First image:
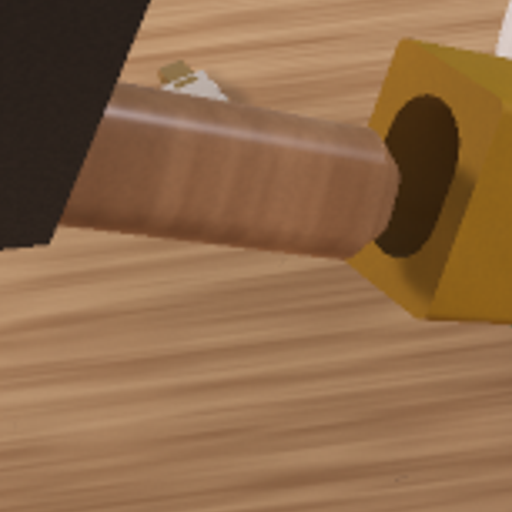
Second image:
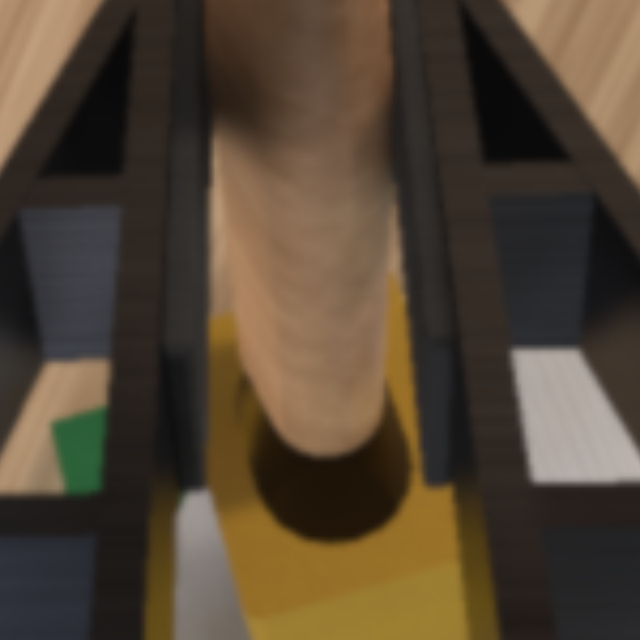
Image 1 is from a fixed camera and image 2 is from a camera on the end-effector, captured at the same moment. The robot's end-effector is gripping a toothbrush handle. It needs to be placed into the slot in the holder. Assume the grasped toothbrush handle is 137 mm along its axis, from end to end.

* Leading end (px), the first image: (380, 197)
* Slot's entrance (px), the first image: (411, 176)
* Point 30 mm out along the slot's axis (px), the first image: (201, 149)
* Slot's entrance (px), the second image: (322, 434)
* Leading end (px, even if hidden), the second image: (310, 388)
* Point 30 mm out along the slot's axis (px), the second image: (300, 296)
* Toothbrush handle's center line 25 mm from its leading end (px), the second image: (305, 270)
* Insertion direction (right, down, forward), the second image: [0.13, 0.57, 0.81]
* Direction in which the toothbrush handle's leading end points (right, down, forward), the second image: [0.08, 0.57, 0.82]
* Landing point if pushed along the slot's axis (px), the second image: (312, 402)
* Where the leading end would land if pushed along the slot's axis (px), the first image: (402, 200)

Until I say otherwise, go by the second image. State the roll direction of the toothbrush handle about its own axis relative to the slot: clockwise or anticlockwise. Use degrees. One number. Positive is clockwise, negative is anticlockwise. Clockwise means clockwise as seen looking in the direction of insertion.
-10

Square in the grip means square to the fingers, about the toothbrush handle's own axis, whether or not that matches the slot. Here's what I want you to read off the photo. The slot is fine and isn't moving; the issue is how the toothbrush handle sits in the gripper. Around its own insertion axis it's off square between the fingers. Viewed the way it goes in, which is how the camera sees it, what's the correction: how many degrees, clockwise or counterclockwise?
25 degrees clockwise

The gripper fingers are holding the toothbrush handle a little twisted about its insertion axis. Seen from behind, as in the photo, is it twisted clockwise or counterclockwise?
Counterclockwise

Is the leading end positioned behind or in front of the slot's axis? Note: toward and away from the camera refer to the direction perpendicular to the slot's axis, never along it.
Behind

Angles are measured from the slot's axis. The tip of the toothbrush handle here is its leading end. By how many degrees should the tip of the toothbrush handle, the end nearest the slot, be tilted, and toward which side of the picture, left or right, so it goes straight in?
3° to the right

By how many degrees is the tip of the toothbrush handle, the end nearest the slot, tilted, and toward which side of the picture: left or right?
3° to the left
